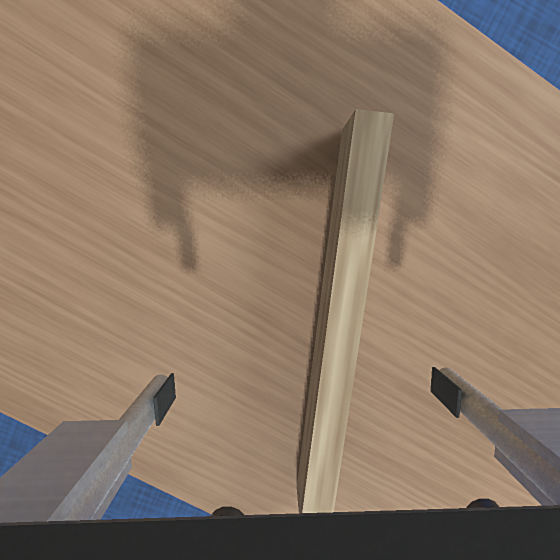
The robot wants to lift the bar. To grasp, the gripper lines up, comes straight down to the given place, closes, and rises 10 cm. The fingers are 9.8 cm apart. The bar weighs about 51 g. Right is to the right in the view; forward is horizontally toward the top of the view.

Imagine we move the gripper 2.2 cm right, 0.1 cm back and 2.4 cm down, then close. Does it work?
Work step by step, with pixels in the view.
Open fingertips: (240, 360) and (450, 355)
Their height above the table: 2.9 cm
Way in: clear.
Between the pads: nothing. They close 0.4 cm short of it.
Answer: No

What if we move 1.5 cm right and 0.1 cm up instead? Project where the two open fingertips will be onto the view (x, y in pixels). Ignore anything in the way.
(213, 385) and (469, 379)

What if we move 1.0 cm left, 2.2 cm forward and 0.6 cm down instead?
(151, 324) and (403, 318)

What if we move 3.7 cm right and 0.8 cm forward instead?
(272, 365) and (527, 358)

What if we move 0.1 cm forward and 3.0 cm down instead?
(196, 352) and (398, 347)
